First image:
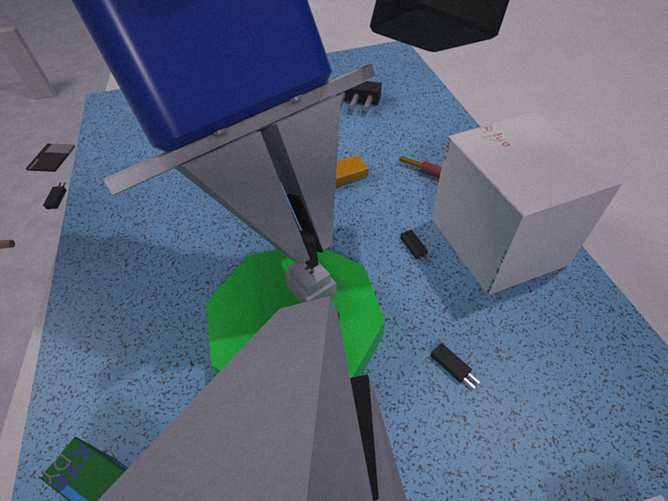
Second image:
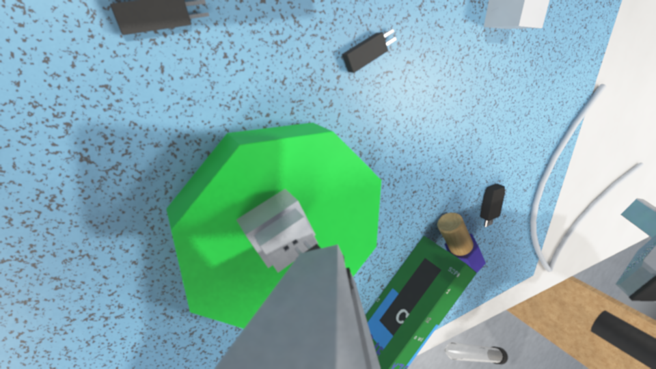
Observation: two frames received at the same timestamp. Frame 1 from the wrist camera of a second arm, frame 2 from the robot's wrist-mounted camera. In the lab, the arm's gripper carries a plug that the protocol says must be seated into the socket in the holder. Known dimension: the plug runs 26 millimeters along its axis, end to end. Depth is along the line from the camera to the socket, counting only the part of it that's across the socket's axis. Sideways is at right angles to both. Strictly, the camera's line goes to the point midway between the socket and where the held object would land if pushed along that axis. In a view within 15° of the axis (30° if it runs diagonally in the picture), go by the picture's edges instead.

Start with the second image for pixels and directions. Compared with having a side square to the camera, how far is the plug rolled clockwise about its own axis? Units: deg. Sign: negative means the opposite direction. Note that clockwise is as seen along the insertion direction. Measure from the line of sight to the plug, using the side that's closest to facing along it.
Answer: 8
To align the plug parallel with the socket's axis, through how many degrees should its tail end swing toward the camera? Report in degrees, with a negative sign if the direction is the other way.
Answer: 0
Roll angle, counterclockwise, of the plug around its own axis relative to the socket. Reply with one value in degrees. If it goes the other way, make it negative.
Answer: 0
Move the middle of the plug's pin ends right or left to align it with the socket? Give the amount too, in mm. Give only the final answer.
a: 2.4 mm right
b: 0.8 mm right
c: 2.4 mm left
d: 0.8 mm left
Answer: c
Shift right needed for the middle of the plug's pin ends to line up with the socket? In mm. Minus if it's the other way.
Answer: -2.4
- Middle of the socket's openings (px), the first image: (308, 270)
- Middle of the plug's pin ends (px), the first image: (311, 270)
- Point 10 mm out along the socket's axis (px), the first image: (307, 257)
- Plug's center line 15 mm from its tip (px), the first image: (308, 250)
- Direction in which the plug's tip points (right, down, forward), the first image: [0.04, 0.63, 0.78]
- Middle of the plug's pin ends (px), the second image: (300, 245)
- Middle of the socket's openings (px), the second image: (291, 245)
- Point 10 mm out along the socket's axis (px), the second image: (303, 260)
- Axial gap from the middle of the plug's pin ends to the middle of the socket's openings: 2.7 mm
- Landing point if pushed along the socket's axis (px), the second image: (297, 241)
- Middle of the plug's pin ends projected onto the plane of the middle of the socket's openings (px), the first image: (311, 273)
